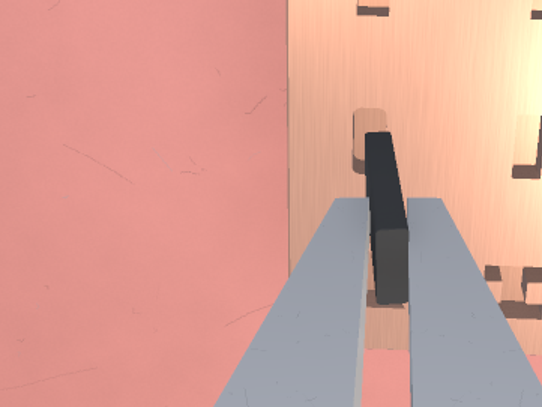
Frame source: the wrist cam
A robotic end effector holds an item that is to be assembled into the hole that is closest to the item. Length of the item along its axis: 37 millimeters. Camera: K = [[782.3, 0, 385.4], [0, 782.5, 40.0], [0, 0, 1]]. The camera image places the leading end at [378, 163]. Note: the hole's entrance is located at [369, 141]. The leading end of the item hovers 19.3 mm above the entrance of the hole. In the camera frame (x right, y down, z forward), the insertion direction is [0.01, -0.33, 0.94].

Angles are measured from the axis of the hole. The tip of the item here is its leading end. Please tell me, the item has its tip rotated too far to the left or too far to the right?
Too far to the left.
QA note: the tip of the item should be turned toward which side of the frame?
Right
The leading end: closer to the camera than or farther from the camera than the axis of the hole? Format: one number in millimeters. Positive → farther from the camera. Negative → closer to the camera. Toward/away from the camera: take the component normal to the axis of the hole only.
-4.5
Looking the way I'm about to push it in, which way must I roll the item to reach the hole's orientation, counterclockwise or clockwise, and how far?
Clockwise, 2°.
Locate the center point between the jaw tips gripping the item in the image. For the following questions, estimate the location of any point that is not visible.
[388, 211]
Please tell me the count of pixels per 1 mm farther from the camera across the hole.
3.7
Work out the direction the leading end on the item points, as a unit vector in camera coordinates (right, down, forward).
[-0.08, -0.34, 0.94]
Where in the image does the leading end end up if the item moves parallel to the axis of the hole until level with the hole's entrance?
[380, 125]
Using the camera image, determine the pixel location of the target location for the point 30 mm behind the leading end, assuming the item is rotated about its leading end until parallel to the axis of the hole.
[374, 242]
